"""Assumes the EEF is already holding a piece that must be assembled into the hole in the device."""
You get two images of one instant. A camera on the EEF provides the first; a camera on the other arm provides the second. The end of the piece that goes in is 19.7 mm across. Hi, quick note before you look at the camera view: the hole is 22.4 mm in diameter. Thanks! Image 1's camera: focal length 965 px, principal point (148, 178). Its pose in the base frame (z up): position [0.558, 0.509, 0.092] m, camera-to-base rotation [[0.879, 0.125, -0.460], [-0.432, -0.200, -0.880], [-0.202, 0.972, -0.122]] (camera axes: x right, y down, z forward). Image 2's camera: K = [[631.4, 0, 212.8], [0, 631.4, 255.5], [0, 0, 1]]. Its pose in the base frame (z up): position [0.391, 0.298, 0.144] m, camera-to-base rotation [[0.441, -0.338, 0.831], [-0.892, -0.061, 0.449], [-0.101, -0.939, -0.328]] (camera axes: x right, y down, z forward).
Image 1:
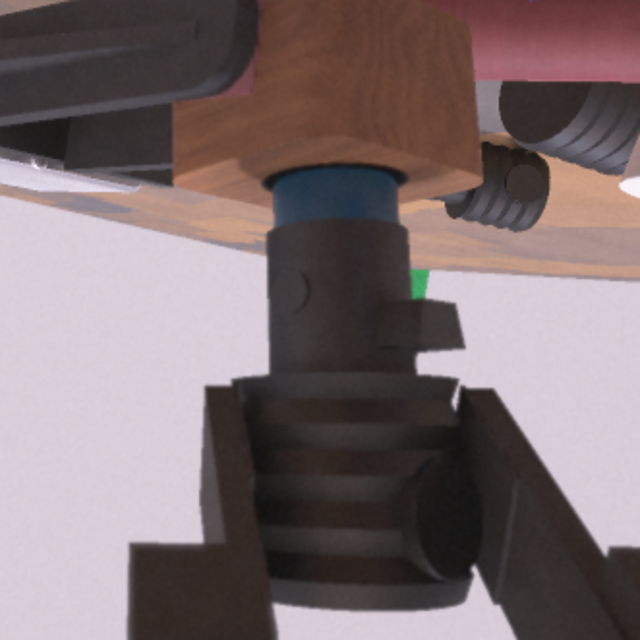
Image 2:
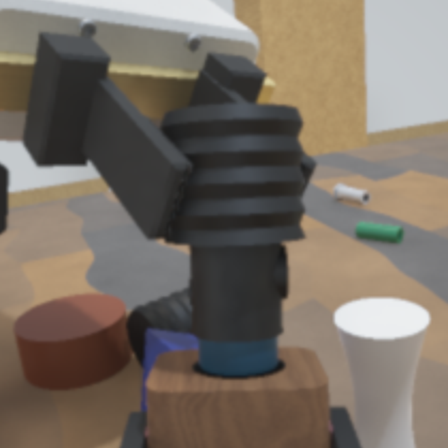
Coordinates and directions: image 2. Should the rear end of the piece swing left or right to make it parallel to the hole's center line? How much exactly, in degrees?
0.0°

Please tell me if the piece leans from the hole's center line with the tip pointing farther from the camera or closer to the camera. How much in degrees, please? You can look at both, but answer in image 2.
0.0°

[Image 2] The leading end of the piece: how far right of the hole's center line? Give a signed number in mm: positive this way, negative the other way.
0
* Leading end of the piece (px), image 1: (334, 184)
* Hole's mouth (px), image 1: (334, 182)
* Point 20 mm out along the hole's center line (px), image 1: (339, 307)
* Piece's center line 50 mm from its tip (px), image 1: (348, 515)
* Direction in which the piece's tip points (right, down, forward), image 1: [0.01, -0.96, 0.27]
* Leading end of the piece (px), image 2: (238, 364)
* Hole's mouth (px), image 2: (238, 365)
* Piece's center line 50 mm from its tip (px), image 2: (232, 158)
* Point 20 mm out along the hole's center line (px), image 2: (236, 284)
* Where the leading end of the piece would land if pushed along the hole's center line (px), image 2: (238, 365)
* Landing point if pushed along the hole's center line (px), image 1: (334, 182)
